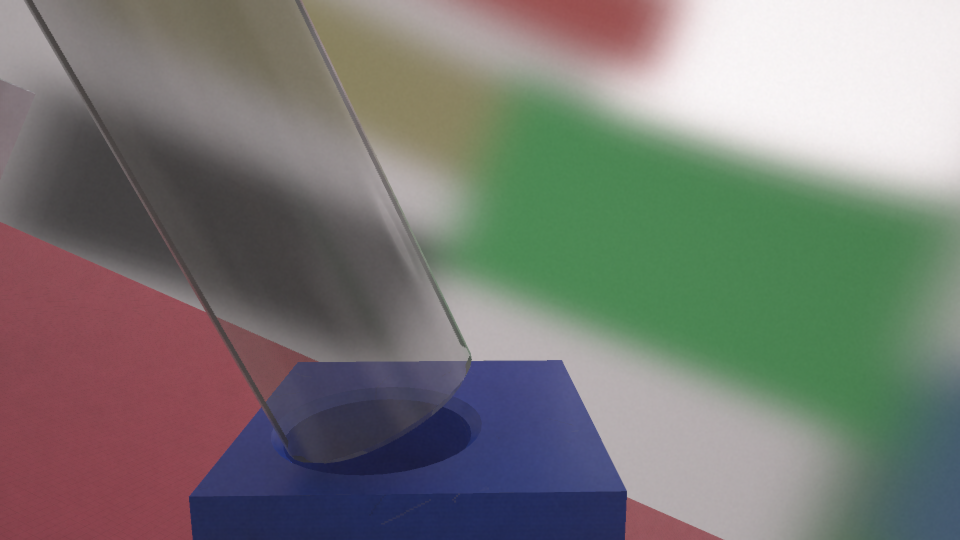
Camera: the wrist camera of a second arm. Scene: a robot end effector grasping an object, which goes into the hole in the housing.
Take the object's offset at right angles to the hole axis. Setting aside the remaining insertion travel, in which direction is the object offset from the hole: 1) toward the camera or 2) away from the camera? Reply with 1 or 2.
1
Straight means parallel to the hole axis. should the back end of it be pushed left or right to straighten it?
right
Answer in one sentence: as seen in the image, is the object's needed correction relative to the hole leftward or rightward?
Its needed correction is leftward.
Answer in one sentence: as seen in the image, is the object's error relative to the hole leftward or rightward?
Its error is rightward.
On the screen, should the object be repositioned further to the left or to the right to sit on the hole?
It should be repositioned further to the left.
